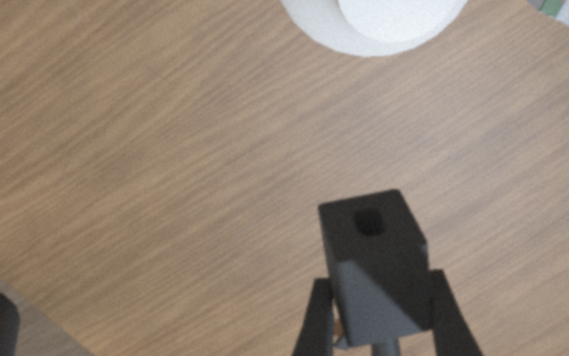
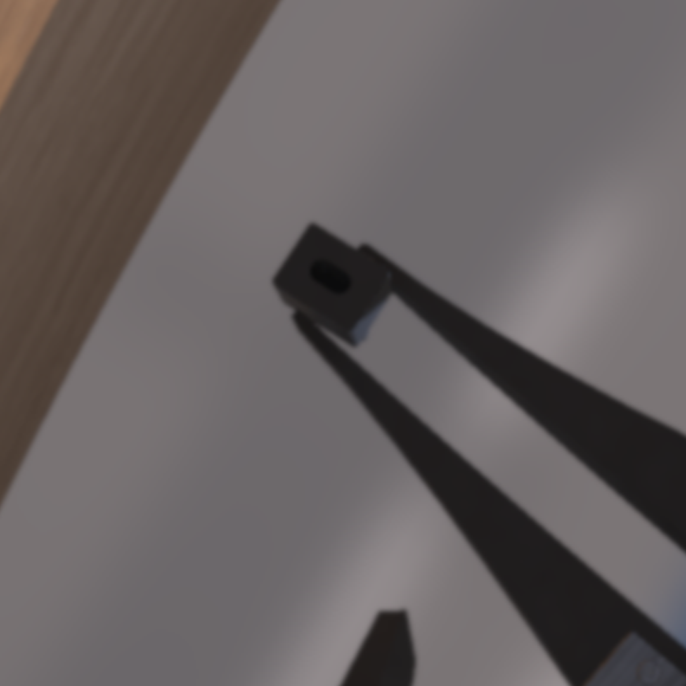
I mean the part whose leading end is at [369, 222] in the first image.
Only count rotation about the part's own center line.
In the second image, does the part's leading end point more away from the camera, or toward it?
Toward

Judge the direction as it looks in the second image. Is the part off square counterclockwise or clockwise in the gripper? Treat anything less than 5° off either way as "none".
Counterclockwise

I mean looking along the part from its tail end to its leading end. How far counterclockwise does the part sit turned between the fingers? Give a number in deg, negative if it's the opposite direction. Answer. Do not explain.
-11
